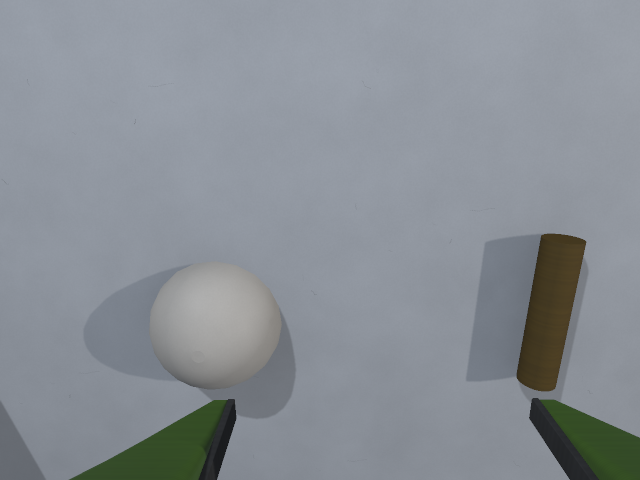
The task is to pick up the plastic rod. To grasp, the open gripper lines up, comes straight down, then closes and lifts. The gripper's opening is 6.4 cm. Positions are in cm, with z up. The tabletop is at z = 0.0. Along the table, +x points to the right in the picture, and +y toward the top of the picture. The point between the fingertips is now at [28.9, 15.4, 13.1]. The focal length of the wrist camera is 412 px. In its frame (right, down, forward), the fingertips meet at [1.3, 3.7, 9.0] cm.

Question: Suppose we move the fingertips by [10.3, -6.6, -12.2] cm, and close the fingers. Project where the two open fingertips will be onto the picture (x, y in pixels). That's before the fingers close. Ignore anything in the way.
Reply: [480, 363] and [600, 362]

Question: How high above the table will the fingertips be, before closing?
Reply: 1.0 cm

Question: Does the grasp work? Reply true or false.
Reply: true
